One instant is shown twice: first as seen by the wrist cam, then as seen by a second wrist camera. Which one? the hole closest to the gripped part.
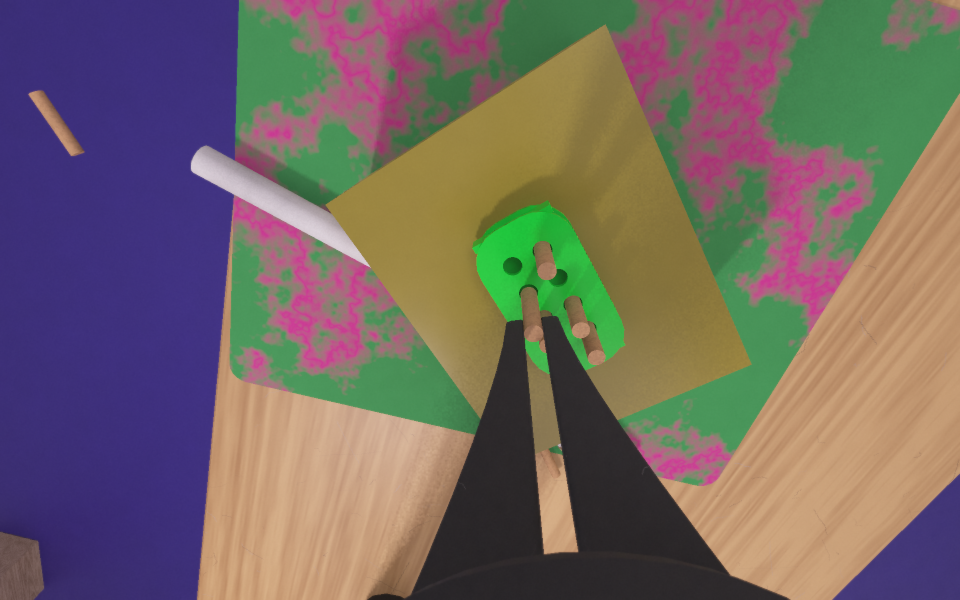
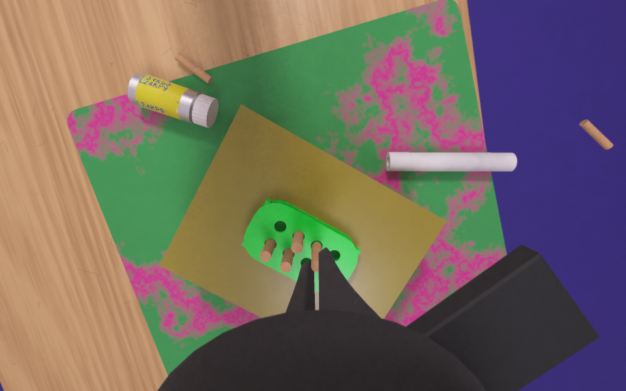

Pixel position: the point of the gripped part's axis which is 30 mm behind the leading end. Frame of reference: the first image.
(533, 329)
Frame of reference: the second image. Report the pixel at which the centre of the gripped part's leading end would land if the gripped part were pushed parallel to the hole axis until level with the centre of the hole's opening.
(316, 246)
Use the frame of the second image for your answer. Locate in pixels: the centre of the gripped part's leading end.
(316, 246)
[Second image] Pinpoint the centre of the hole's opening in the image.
(316, 246)
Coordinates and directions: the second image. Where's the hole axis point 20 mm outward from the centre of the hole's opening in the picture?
(317, 256)
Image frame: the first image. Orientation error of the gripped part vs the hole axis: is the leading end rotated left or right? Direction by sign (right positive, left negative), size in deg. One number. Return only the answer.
0
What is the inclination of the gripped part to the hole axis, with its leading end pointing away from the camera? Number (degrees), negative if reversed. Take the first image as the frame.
0
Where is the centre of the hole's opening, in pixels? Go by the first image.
(528, 293)
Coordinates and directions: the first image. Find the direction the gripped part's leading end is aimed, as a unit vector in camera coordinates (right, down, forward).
[0.04, -0.42, 0.90]
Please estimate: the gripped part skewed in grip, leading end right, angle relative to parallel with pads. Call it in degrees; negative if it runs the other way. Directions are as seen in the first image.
0
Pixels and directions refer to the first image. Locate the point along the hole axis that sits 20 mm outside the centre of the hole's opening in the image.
(531, 314)
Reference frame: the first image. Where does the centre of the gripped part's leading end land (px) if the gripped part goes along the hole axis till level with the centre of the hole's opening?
(528, 293)
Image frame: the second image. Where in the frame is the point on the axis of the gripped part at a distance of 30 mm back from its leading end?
(317, 264)
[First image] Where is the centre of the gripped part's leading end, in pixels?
(528, 294)
